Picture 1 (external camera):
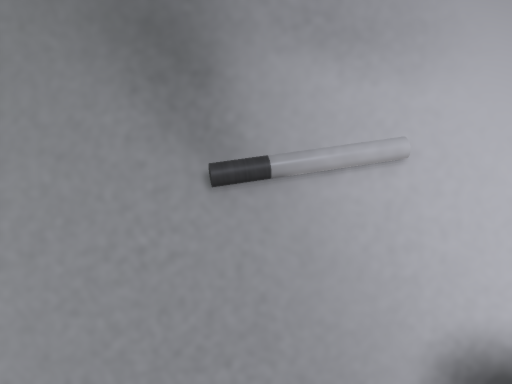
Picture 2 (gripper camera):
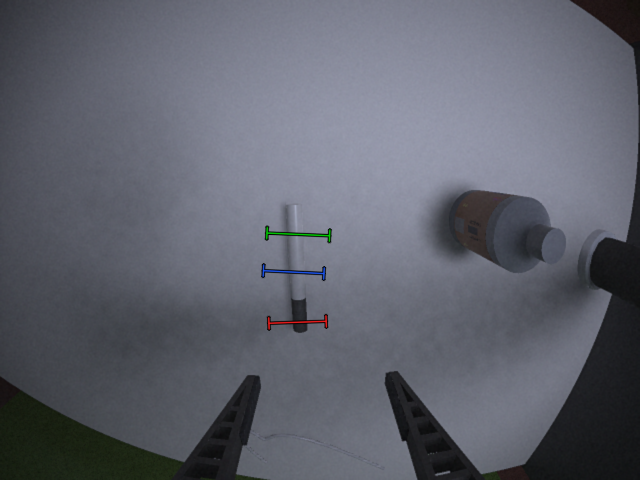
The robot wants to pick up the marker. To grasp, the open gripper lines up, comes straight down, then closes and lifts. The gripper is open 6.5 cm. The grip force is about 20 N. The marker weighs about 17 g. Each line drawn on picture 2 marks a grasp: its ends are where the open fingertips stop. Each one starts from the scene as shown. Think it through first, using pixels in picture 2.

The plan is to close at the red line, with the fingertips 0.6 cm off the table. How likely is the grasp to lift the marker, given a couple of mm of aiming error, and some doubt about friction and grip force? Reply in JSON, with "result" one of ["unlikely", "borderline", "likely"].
Open fingertips: [268, 323] and [326, 321]
Way in: clear.
The fingers overlap it by 1.0 cm from their tips.
Width at the pads: 1.6 cm
Once gripped, the pads press on it head-on.
Weight: about 17 g
Center of mass: [297, 271], 6.2 cm horizontally from the middle of where it's gripped
The pads can hold that.
Answer: {"result": "likely"}

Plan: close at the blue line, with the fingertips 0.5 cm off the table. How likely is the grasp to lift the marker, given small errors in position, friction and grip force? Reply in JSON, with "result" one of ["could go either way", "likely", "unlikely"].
Open fingertips: [263, 270] and [323, 273]
Way in: clear.
The fingers overlap it by 1.1 cm from their tips.
Width at the pads: 1.5 cm
Once gripped, the pads press on it head-on.
Weight: about 17 g
Center of mass: [297, 271], 0.2 cm horizontally from the middle of where it's gripped
The pads can hold that.
Answer: {"result": "likely"}
